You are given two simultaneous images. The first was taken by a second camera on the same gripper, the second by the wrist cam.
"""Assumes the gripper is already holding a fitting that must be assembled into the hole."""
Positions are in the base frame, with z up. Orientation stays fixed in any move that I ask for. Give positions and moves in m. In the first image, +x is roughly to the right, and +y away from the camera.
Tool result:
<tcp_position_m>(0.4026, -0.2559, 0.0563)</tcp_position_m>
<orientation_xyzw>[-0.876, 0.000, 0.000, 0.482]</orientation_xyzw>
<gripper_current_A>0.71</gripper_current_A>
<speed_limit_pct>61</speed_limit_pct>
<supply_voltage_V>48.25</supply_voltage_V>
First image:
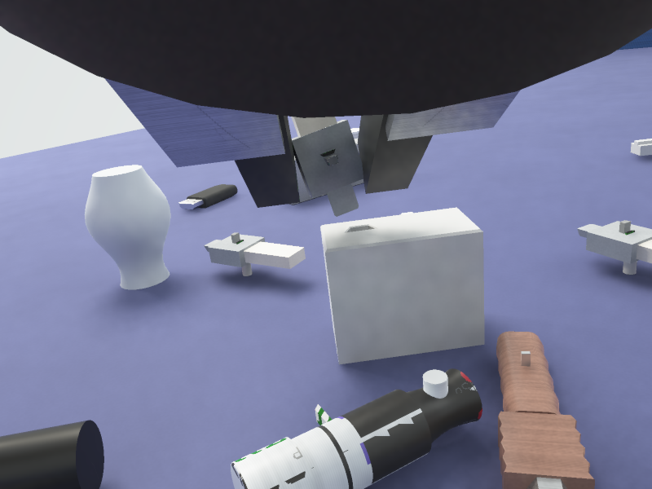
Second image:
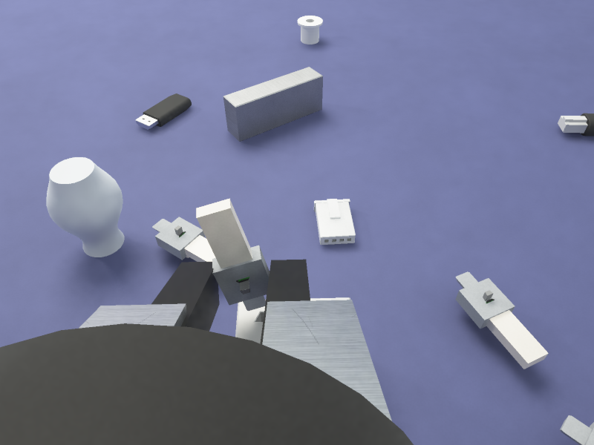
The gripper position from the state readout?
(0.4026, -0.2559, 0.0563)
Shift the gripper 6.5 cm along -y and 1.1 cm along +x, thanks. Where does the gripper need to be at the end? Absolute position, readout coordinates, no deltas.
(0.4136, -0.3209, 0.0563)
